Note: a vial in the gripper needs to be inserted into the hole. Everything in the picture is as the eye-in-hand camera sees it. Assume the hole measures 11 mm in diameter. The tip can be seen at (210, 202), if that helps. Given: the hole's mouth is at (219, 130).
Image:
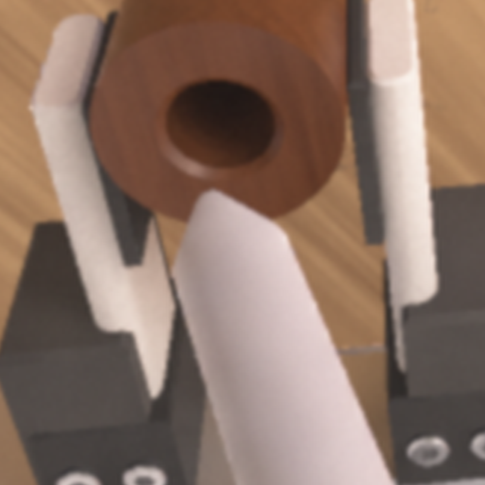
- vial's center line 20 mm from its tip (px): (261, 341)
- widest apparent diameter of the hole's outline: 112 px
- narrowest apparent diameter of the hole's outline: 88 px
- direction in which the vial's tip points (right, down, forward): [-0.39, -0.51, 0.77]
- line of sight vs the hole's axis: 36 degrees
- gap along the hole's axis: 9.6 mm
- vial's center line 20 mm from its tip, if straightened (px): (187, 355)
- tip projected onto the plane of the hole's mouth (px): (219, 143)

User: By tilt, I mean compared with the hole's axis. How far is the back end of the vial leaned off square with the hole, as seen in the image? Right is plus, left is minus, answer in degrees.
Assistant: 17°

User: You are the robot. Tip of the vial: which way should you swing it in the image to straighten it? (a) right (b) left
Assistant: a

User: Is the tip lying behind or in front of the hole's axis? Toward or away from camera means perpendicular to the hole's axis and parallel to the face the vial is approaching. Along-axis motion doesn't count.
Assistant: behind

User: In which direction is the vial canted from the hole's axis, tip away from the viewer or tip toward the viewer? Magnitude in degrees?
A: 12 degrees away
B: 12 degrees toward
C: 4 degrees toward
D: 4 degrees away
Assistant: D
